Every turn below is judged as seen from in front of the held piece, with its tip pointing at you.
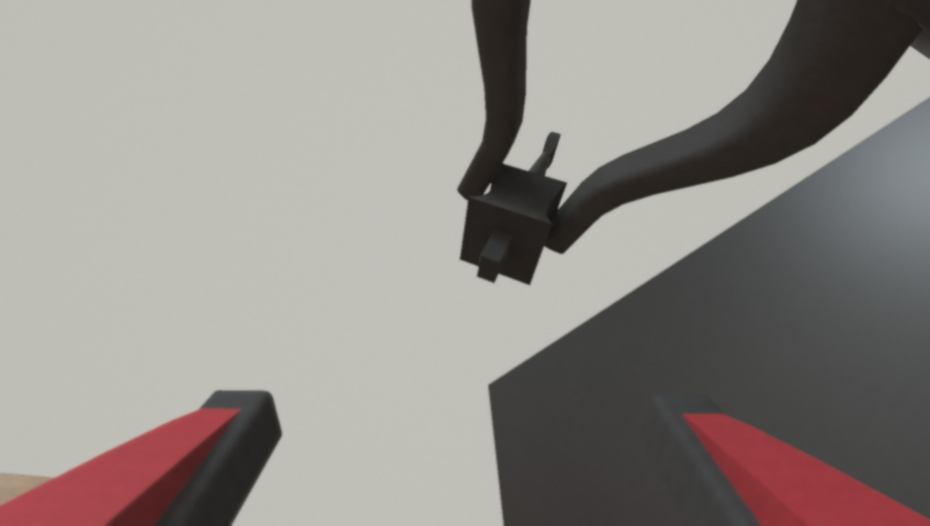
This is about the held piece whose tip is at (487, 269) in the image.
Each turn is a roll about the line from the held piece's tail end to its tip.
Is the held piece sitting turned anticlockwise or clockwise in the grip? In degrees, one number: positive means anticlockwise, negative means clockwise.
+18
